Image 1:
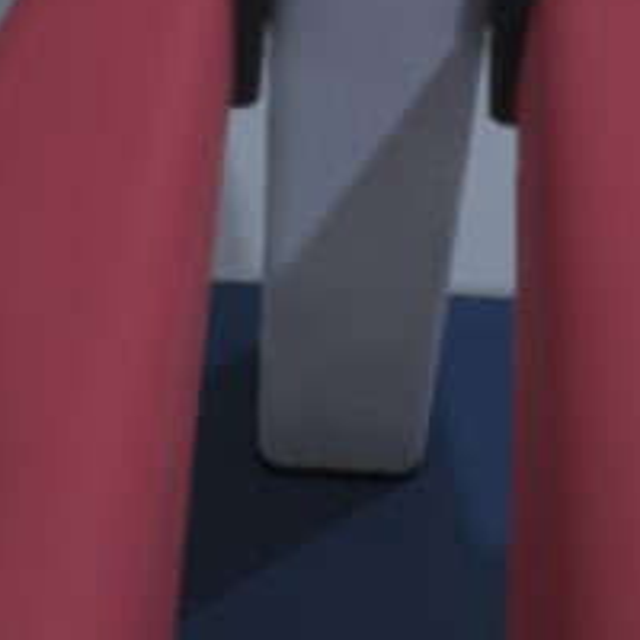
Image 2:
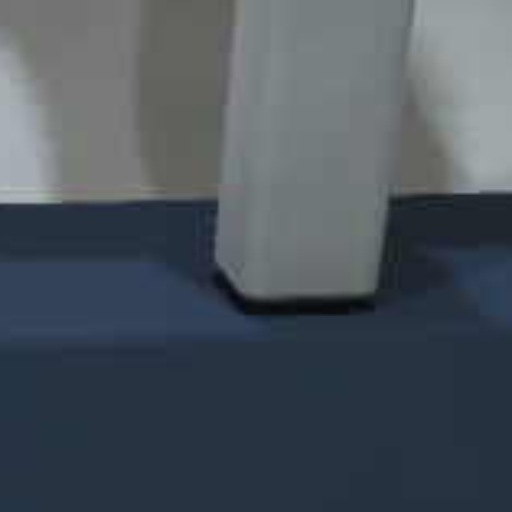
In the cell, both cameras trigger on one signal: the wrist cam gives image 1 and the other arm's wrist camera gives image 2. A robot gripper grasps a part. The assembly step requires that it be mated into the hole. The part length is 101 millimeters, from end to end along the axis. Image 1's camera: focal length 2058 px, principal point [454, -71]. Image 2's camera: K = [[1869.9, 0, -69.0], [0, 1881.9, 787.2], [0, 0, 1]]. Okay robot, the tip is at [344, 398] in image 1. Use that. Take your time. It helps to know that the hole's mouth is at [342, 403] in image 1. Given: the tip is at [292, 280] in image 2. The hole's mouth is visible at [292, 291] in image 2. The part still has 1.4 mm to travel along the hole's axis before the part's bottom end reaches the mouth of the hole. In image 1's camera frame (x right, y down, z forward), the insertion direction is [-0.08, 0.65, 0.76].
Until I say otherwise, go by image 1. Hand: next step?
It's lined up and straight, so guide it straight in.
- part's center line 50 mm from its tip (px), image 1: [369, 106]
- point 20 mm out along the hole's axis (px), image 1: [350, 303]
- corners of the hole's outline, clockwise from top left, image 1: [266, 324], [428, 334], [422, 486], [252, 476]
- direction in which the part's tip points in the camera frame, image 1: [-0.08, 0.65, 0.75]
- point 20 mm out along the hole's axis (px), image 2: [312, 116]
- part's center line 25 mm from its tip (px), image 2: [317, 57]
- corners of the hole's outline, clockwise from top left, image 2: [206, 271], [340, 268], [384, 313], [240, 317]
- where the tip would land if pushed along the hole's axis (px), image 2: [291, 291]
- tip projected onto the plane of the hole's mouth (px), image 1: [344, 404]
